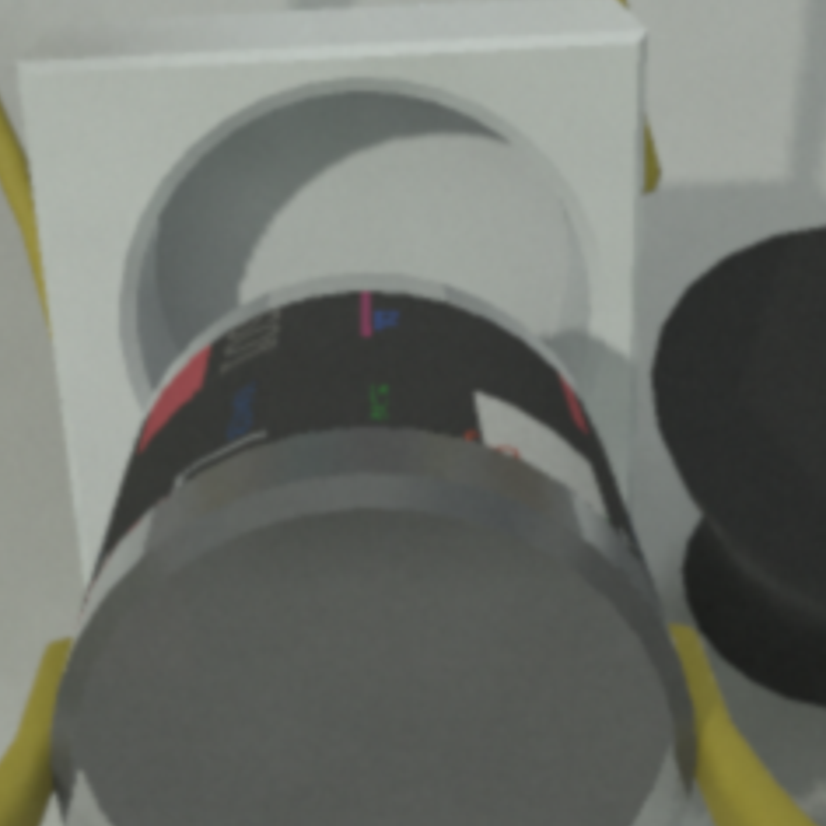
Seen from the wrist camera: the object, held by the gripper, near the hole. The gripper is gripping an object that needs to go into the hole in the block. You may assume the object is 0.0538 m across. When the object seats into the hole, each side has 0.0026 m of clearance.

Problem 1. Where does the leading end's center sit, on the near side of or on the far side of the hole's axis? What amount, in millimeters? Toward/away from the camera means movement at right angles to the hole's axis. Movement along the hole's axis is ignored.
9.4 mm to the far side
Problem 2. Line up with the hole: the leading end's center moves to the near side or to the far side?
Near side
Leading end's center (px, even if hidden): [366, 497]
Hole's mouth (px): [363, 327]
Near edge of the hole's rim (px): [358, 94]
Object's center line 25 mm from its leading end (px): [369, 598]
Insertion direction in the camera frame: [0.00, -0.43, 0.90]
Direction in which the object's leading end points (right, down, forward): [0.00, -0.43, 0.90]
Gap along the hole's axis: 32.9 mm
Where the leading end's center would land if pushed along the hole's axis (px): [364, 396]
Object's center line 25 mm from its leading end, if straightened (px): [369, 598]
